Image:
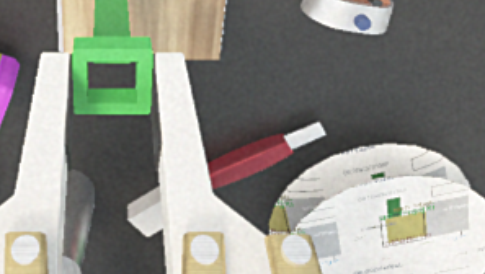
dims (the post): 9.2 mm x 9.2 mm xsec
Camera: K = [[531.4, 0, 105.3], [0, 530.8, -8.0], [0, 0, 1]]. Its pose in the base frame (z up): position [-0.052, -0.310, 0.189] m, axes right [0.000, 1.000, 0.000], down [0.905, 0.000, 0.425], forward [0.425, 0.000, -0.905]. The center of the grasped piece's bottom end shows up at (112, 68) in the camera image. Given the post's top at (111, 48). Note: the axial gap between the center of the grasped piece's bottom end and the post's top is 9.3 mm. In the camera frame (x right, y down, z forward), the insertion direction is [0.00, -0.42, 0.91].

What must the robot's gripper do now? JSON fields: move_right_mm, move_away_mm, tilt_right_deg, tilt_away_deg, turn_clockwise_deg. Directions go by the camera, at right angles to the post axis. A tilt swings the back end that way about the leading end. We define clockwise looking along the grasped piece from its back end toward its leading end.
{"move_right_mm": 0.0, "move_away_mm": 0.0, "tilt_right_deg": 0, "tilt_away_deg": 0, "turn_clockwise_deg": 0}
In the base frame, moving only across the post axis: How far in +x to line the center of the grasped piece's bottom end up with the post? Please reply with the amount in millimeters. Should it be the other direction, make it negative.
0
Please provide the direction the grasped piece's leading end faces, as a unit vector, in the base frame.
[0.00, 0.00, -1.00]
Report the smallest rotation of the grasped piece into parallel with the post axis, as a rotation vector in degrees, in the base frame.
[0, 0, 0]
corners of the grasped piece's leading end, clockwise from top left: (73, 35), (151, 35), (148, 99), (75, 99)
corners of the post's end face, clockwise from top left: (93, 32), (130, 32), (129, 63), (93, 63)
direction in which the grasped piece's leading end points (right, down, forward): [0.00, -0.42, 0.91]
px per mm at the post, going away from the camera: 3.4
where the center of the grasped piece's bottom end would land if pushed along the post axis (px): (111, 48)
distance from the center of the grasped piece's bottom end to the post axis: 0 mm
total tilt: 0 degrees
